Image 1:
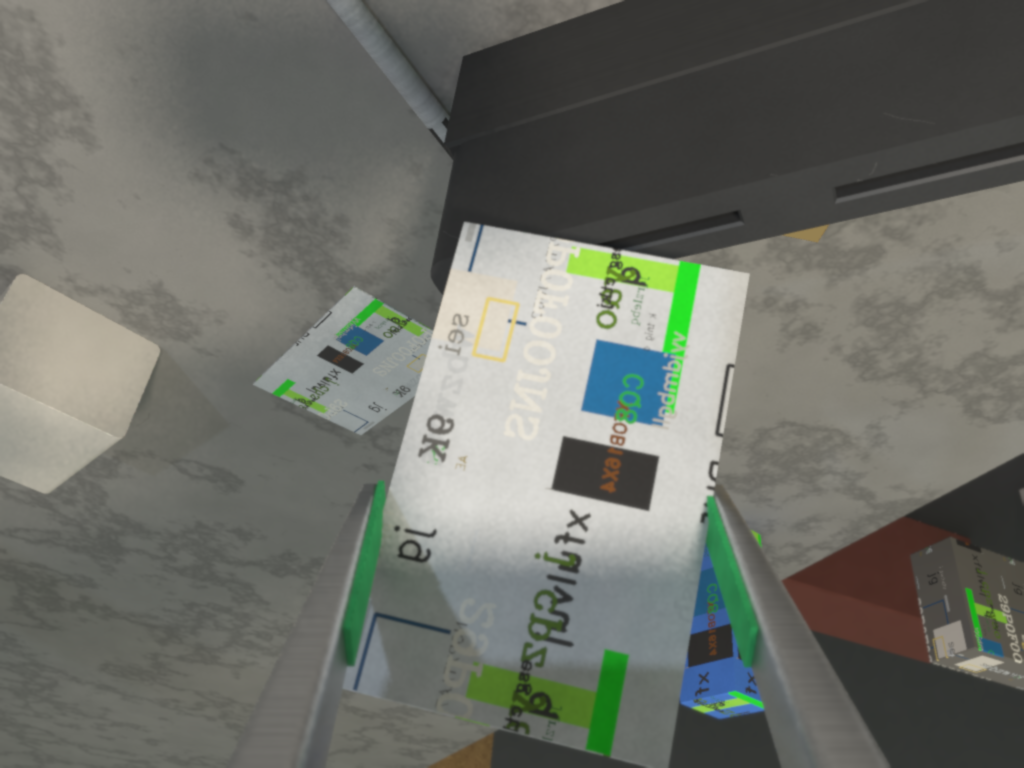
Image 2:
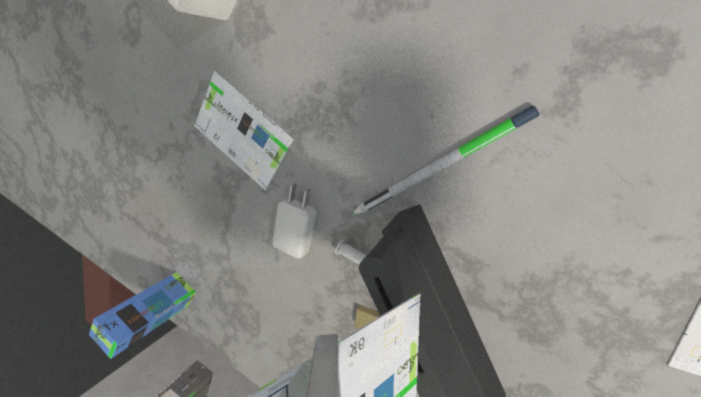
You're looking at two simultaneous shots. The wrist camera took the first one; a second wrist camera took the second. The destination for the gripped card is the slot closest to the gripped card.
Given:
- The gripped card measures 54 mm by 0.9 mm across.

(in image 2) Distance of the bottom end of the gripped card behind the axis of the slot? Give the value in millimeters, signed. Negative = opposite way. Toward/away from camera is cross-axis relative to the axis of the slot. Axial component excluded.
-4.8

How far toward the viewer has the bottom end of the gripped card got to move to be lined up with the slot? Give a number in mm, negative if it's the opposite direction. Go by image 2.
-4.8

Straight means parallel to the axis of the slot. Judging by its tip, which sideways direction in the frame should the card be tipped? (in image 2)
Left

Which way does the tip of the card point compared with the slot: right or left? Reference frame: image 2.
Right

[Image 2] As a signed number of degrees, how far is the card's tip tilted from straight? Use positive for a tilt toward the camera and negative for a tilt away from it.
-2°

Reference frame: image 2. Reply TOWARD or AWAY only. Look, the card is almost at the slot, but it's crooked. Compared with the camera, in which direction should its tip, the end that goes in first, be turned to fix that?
TOWARD

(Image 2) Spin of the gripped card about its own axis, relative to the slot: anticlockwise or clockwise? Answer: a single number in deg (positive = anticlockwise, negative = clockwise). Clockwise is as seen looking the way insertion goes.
-23

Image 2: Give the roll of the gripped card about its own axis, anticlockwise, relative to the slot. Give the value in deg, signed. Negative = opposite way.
-23
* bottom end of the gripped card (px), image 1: [604, 247]
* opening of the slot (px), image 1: [602, 250]
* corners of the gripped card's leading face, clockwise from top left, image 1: [471, 222], [742, 271], [741, 273], [472, 224]
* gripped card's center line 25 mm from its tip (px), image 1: [576, 370]
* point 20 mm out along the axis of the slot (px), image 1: [599, 323]
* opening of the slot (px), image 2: [398, 326]
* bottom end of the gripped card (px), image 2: [417, 348]
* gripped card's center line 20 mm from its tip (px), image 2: [391, 369]
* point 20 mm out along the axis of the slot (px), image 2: [385, 353]
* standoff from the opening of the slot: 12.3 mm
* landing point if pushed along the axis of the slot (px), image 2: [423, 331]
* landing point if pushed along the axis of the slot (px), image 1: [606, 202]

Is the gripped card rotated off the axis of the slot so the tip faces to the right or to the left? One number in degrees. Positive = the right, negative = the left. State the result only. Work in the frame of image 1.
9
